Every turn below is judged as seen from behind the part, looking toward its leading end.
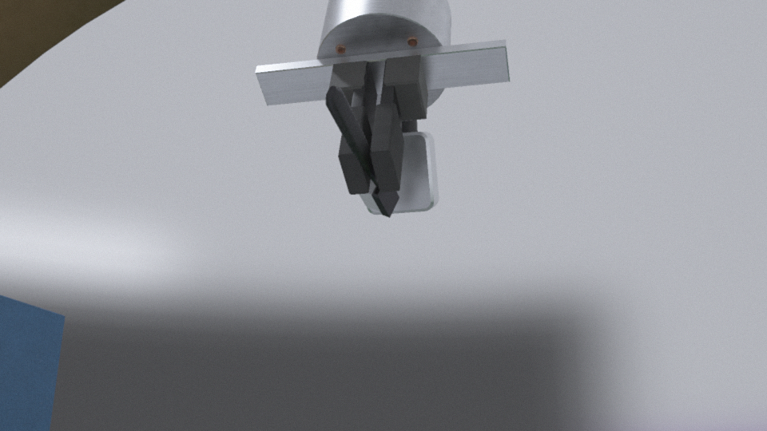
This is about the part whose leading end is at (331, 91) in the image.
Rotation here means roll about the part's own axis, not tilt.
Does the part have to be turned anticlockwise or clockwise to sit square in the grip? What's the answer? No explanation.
clockwise
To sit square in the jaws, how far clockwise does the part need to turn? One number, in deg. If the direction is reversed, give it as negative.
+25
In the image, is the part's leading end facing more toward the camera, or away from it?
toward
